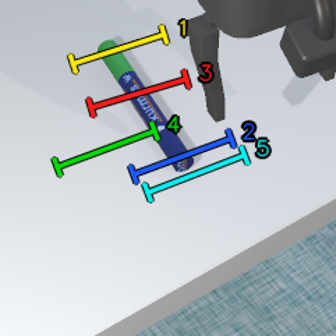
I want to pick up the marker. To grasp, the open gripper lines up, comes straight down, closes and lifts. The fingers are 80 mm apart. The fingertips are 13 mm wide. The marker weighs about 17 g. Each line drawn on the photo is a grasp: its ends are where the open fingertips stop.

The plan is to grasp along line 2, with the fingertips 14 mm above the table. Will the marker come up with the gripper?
No.
